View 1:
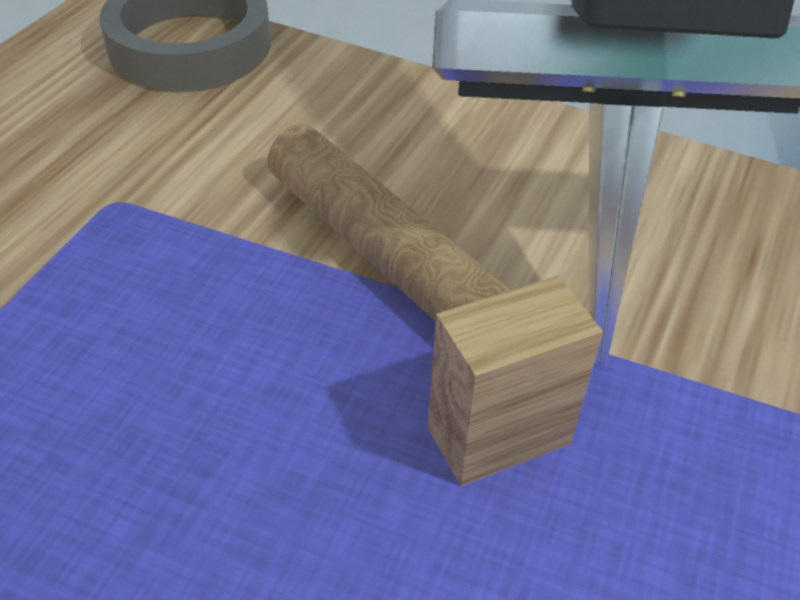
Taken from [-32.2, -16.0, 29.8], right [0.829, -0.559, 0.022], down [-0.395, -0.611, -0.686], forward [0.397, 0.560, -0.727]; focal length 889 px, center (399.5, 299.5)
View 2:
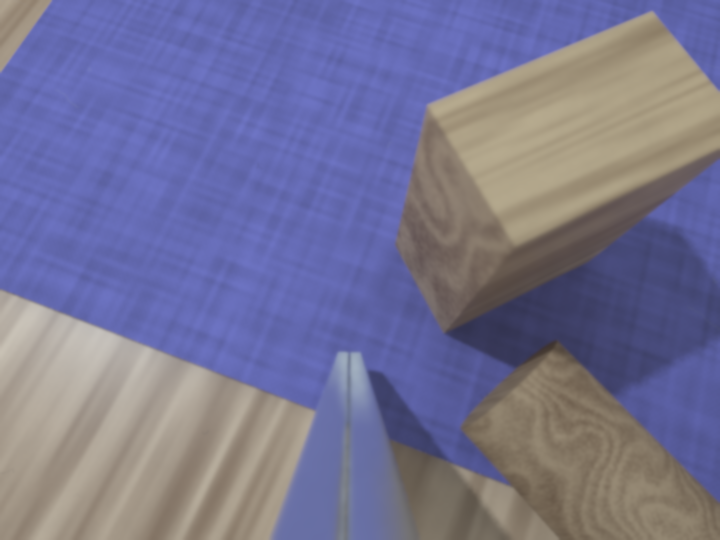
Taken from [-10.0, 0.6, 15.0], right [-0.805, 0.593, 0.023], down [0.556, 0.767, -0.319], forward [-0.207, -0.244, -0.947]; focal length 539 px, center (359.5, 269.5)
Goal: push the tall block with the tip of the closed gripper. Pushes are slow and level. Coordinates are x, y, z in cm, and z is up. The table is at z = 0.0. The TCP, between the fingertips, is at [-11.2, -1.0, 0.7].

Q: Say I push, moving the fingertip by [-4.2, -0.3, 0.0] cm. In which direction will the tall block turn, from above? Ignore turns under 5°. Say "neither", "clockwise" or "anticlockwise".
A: neither

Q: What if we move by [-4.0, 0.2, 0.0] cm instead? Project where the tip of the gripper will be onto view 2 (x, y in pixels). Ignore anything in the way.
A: [469, 291]
